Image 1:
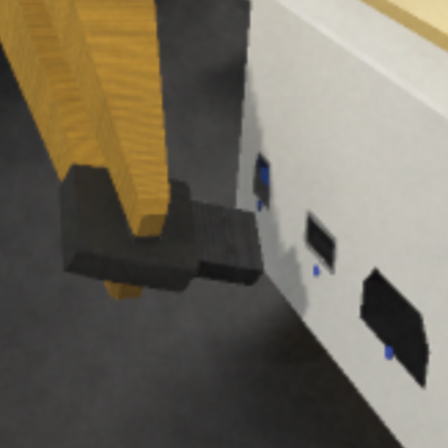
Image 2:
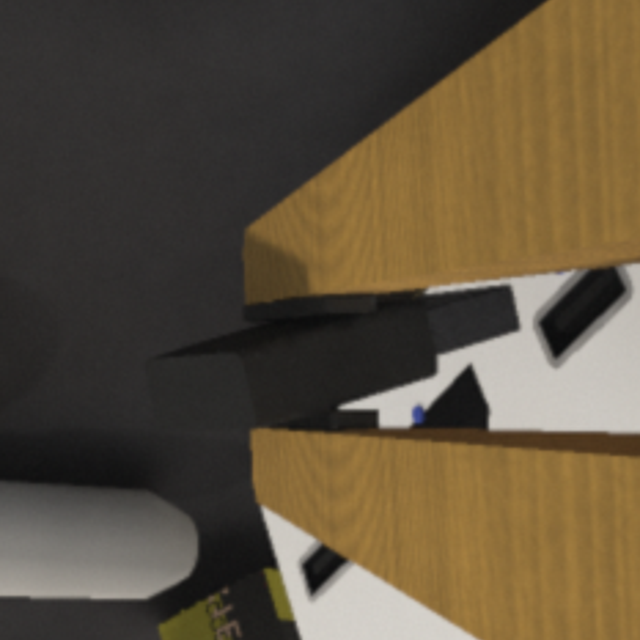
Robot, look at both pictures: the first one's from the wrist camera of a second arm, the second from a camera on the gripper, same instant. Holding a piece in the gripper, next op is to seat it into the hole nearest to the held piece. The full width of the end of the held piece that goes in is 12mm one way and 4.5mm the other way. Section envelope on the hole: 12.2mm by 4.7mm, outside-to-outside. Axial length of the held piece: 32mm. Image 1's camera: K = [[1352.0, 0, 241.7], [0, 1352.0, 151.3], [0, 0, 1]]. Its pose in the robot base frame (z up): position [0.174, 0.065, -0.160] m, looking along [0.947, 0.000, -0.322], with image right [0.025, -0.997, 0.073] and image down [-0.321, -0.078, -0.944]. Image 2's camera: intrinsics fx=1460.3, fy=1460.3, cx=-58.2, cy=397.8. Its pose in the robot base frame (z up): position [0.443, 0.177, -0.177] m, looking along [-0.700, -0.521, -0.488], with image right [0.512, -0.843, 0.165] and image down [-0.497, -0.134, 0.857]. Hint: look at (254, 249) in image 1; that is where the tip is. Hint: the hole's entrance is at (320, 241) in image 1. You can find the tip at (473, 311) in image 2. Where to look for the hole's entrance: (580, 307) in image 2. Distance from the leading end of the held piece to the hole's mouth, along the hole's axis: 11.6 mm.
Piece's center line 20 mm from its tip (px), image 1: (139, 228)
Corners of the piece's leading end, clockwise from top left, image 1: (255, 211), (265, 271), (253, 287), (243, 227)
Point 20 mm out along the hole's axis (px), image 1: (203, 248)
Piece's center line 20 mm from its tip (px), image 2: (303, 361)
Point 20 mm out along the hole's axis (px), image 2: (399, 311)
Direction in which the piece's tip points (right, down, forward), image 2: [0.90, -0.25, 0.35]
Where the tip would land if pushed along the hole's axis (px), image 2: (575, 308)
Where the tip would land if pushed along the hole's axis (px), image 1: (321, 245)

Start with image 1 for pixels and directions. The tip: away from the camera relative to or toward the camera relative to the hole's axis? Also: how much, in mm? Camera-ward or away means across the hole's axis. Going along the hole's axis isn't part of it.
Toward, 0.5 mm

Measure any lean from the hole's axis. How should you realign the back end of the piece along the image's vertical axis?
Tilt it down

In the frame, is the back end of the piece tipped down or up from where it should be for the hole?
up

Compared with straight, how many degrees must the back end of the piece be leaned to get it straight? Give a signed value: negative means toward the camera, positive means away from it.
+7°

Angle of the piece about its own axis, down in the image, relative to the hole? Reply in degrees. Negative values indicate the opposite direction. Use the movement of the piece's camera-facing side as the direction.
31

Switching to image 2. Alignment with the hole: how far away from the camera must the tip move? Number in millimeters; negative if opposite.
-0.7

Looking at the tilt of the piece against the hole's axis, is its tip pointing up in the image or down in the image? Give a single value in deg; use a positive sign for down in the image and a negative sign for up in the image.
-12
